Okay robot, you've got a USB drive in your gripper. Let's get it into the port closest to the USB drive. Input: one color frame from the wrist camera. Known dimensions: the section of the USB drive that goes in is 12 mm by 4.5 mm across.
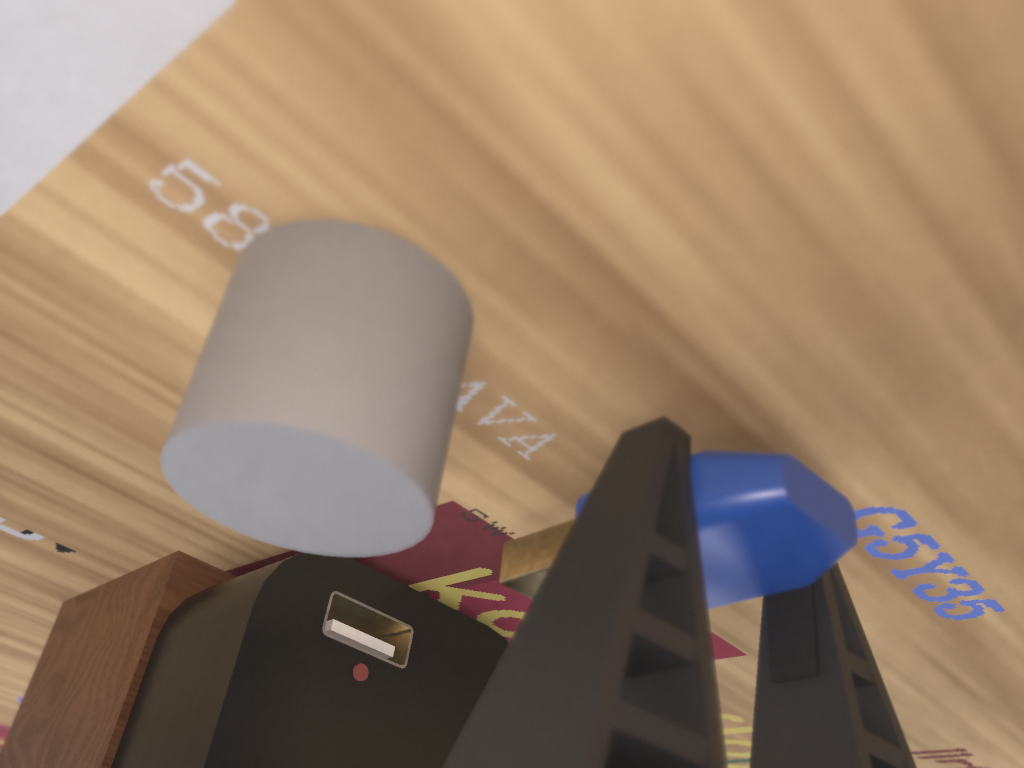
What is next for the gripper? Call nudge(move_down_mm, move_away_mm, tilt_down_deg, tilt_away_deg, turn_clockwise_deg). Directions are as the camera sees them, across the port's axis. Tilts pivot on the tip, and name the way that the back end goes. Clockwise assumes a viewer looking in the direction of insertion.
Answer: nudge(0.0, 0.0, 1, -1, 1)
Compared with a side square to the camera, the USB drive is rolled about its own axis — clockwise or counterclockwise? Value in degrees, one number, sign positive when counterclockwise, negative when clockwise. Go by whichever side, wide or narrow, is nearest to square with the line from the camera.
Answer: -32
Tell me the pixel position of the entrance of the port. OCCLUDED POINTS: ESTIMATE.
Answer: [369, 630]
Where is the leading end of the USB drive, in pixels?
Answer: [541, 583]
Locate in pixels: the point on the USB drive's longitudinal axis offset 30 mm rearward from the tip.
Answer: [799, 507]
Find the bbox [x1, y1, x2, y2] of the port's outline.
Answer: [323, 592, 411, 666]
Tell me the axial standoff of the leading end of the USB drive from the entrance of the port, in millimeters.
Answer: 29.1 mm
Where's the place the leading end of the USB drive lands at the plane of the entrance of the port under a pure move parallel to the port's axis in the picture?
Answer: [369, 630]
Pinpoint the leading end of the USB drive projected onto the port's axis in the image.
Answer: [541, 584]
